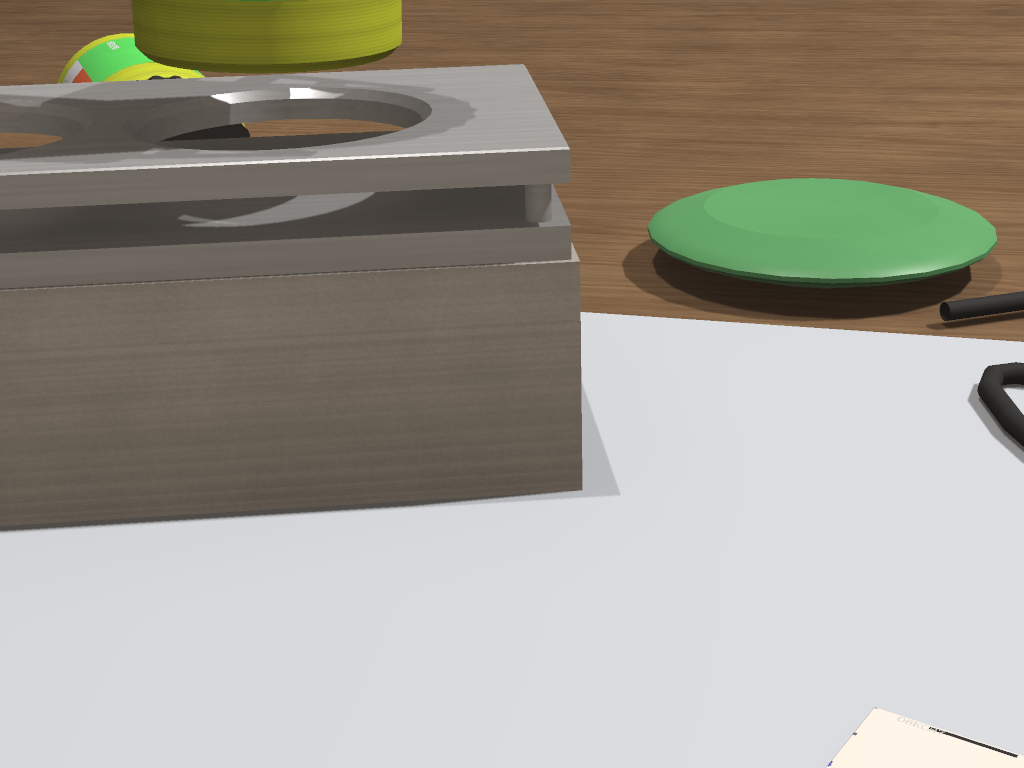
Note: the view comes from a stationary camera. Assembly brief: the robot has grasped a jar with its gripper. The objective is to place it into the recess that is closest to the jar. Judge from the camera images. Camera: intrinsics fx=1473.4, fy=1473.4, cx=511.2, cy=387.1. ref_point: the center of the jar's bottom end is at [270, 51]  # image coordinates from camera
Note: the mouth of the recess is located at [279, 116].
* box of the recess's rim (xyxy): [132, 89, 421, 148]
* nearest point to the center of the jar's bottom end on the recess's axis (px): [273, 51]

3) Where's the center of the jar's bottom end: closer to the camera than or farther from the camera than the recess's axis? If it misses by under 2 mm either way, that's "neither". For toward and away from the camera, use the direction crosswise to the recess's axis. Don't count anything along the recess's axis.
neither
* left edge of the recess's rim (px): [133, 124]
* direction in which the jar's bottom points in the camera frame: [-0.01, 0.93, 0.38]
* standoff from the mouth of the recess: 13 mm

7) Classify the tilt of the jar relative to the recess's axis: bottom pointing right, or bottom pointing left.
left
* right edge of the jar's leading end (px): [391, 49]
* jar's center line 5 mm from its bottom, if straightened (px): [268, 26]

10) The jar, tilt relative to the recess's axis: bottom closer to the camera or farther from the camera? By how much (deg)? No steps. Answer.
farther, 0.7°
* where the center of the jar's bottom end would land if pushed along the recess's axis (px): [276, 116]
